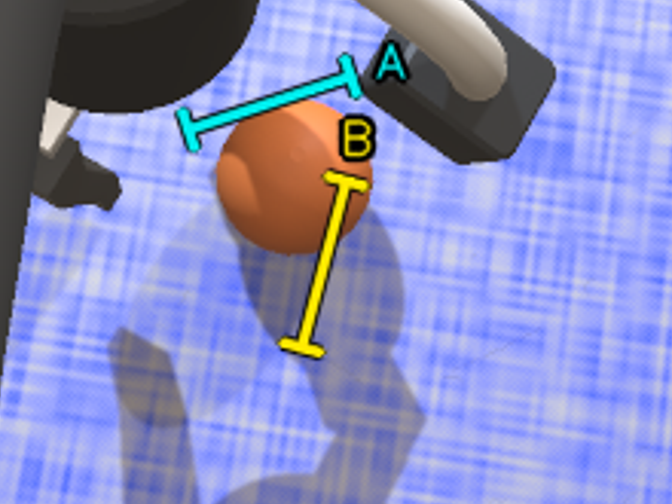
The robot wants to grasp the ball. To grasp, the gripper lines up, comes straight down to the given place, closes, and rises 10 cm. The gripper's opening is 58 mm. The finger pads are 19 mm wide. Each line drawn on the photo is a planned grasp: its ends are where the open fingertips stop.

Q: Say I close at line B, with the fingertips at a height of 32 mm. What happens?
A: A finger hits the ball on the way in.
